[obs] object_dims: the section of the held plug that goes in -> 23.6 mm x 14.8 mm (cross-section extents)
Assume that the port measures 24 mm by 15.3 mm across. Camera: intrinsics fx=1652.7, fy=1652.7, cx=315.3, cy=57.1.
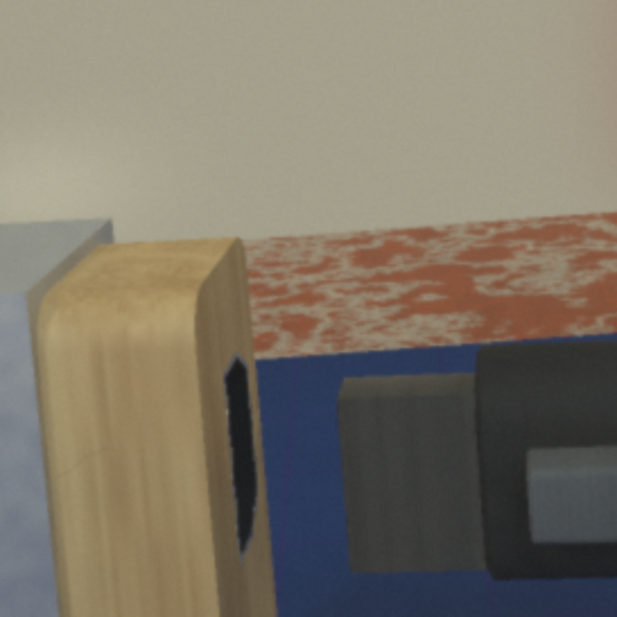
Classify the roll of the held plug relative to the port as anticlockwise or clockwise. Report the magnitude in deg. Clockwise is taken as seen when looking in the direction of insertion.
0°
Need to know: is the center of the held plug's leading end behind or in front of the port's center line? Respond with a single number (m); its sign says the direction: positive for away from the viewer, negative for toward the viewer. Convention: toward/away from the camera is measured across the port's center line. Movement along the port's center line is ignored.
0.0062
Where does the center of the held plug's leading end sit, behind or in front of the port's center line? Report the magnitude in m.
Behind, 0.0062 m
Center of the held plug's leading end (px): (349, 466)
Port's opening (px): (242, 448)
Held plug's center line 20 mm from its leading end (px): (498, 461)
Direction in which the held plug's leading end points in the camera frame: [-0.99, 0.06, 0.13]
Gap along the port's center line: 0.0133 m
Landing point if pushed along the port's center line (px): (251, 469)
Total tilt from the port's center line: 0°
